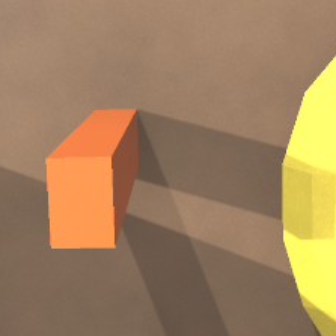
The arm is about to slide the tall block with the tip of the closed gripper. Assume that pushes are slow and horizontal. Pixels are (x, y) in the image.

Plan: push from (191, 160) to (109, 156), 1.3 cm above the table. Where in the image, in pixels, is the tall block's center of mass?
(103, 163)

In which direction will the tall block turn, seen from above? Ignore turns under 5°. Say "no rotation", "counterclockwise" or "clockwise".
clockwise
